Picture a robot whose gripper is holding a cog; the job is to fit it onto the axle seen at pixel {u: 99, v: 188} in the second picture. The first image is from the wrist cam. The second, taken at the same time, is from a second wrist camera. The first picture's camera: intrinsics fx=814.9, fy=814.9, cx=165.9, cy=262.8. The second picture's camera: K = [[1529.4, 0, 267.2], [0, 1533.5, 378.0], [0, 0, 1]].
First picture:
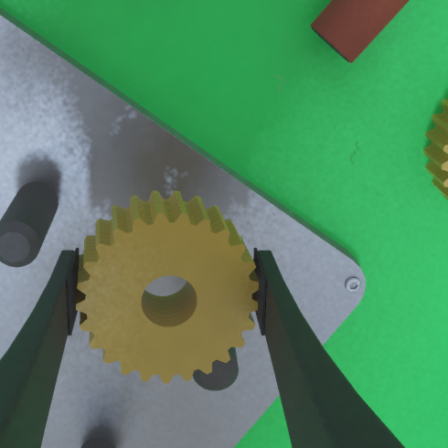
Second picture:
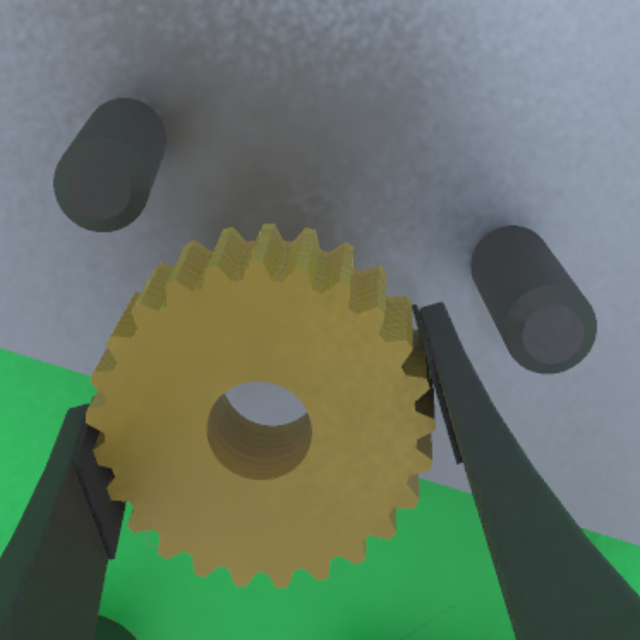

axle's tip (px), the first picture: (215, 374)
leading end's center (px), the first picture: (163, 272)
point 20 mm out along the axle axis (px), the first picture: (219, 419)
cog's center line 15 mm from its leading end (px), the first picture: (168, 299)
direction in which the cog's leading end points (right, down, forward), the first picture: [-0.08, -0.36, 0.93]
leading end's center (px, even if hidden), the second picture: (271, 380)
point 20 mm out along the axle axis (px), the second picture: (80, 226)
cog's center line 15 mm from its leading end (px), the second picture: (260, 427)
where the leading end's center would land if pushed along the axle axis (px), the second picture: (271, 374)
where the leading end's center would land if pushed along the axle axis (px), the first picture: (163, 268)
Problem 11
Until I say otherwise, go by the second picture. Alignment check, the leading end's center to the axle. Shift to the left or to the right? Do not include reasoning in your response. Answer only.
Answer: left
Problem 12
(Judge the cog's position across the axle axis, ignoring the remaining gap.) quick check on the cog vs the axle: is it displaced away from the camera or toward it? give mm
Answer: away from the camera, 18.4 mm
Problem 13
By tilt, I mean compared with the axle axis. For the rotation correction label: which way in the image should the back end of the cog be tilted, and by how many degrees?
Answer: Right, 4°
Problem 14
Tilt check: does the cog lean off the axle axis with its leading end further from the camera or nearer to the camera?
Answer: nearer
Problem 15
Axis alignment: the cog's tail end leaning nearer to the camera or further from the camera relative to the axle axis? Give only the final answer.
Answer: further
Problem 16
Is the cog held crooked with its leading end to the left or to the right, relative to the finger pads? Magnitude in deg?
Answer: right, 5 degrees
